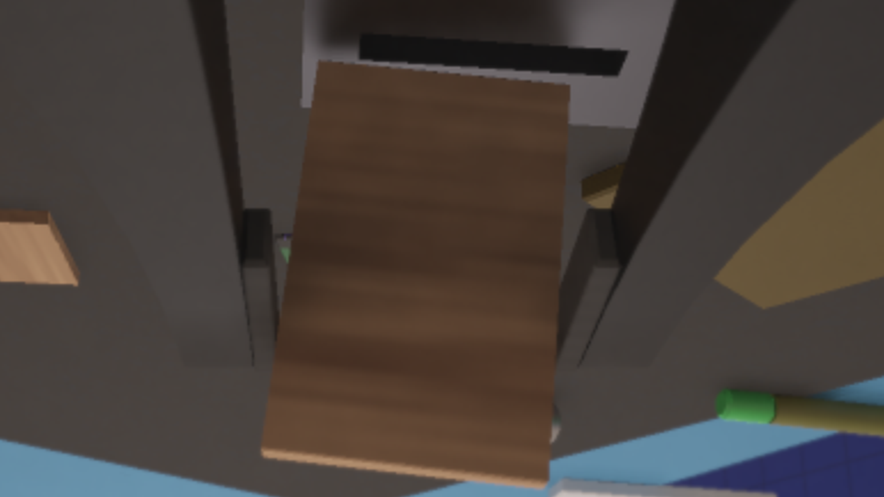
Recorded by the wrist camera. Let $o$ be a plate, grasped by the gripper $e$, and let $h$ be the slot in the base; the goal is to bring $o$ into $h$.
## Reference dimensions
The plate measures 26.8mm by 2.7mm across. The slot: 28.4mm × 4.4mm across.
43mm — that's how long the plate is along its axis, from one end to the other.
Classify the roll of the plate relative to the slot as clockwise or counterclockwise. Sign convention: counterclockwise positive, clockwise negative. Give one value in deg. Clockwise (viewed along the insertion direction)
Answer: 2
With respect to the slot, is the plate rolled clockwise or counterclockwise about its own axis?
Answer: Counterclockwise
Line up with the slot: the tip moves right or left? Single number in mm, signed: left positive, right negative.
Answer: -5.2
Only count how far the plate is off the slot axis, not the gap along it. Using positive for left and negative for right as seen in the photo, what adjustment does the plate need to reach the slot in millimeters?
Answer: -5.2 mm
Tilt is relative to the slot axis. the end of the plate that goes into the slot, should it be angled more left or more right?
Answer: left
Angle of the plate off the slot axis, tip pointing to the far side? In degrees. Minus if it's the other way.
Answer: -4
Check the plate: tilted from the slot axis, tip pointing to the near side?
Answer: Yes
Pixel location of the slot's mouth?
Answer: x=491, y=55
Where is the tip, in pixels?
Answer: x=442, y=78
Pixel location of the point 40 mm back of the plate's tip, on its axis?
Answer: x=406, y=435
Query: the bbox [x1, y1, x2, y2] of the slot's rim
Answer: [358, 32, 629, 77]
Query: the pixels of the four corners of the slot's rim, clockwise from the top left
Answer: x=360, y=32, x=629, y=50, x=618, y=77, x=358, y=60
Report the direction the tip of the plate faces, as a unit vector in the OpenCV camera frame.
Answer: [0.12, -0.93, 0.35]
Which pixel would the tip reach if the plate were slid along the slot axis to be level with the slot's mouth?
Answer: x=442, y=58
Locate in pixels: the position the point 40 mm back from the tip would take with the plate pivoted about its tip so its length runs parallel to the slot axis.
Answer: x=439, y=427
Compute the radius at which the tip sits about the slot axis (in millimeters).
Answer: 5.2 mm
